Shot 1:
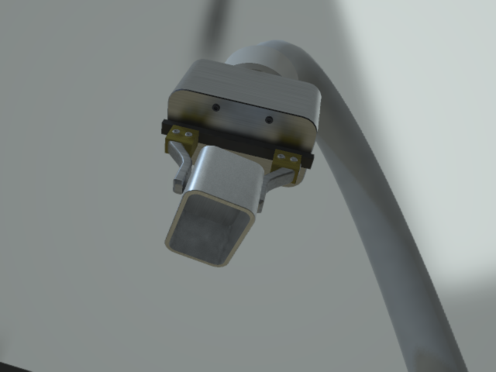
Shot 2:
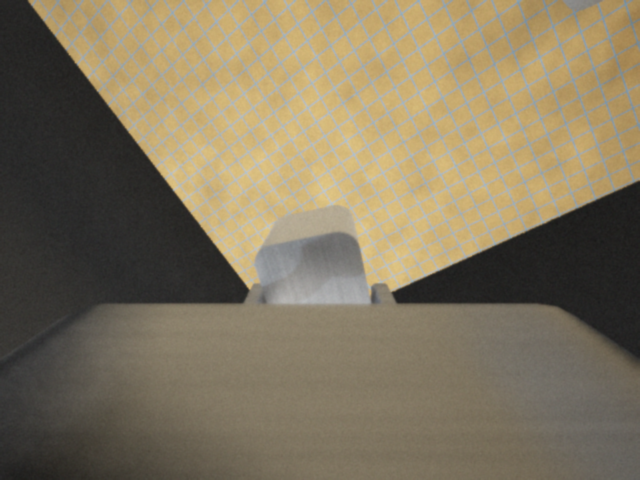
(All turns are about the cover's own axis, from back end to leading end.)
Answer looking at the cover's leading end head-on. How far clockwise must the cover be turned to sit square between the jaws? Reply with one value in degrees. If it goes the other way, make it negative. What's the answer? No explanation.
-13
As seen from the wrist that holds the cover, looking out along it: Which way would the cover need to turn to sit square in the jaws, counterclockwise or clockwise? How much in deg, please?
clockwise, 13 degrees
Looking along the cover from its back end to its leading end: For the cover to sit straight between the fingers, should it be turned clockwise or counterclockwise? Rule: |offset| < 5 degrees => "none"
clockwise
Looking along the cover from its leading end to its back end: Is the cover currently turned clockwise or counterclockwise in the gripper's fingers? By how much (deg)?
clockwise, 13 degrees
